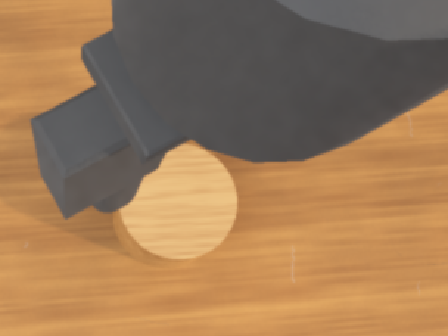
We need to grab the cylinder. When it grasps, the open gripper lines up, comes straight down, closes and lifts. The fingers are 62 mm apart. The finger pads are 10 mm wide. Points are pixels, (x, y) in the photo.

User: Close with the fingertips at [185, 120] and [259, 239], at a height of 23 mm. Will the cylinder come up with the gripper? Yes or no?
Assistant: No
